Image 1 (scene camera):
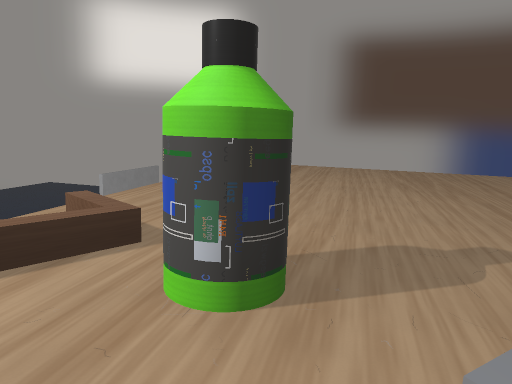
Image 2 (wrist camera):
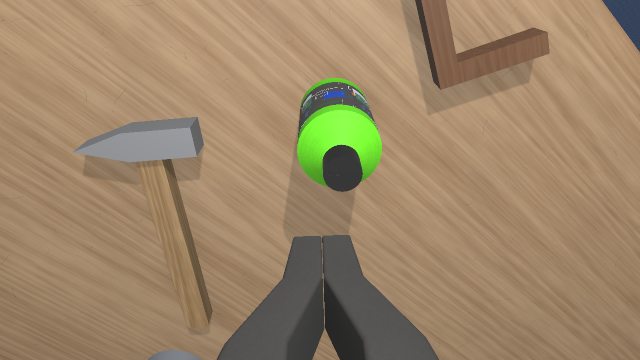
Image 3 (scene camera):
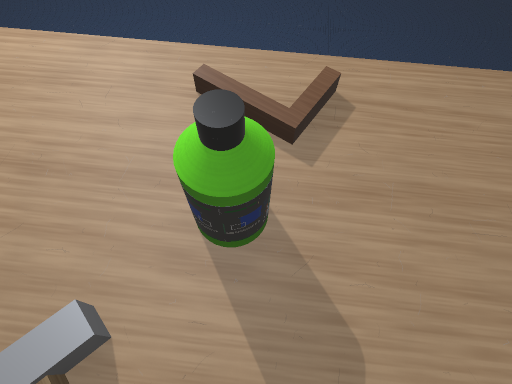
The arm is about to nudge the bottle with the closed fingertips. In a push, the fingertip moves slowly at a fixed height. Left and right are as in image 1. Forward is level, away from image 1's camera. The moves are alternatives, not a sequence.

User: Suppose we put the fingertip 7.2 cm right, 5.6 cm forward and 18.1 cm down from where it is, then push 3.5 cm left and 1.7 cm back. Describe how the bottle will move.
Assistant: It starts to tip over.

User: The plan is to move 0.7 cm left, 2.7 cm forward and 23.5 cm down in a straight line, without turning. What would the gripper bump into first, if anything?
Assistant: Nothing
